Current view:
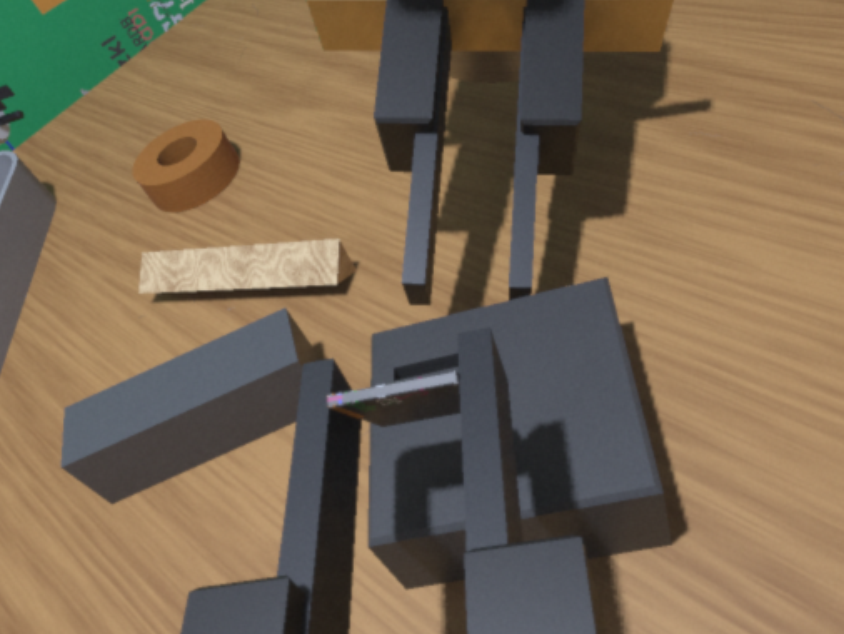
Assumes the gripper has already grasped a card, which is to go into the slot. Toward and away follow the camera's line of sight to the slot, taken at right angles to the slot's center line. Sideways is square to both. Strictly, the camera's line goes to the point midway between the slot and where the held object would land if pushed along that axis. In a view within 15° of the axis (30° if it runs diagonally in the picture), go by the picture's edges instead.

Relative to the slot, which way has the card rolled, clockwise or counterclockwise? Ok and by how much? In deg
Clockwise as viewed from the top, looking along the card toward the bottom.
2 degrees clockwise
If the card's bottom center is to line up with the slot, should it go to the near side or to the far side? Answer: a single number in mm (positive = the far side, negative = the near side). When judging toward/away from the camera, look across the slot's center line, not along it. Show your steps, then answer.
Bottom at x=435, y=413, slot at x=442, y=363
Gap along the axis ≈ 16.5 mm
Pushed straight in, it lands at x=456, y=452
Its miss has a component of 84.9 px to the near side
Scale that way ≈ 3.22 px/mm
Offset = 84.9 / 3.22 = 26.4 mm
Answer: 26.4
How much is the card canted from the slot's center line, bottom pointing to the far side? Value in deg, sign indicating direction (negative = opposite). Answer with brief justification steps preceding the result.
Bottom at x=435, y=413
30 mm back along its center line: x=394, y=391
If it were straight, that would be at x=386, y=325
The difference has a component of 50.3 px to the near side
At about 3.99 px/mm, that's 50.3 / 3.99 = 12.6 mm
Its top leans asin(12.6 / 30) = 25° that way, so its bottom points to the far side
Answer: 25
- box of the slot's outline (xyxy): [393, 345, 493, 381]
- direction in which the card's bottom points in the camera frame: [0.23, 0.19, 0.95]
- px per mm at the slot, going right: 3.9
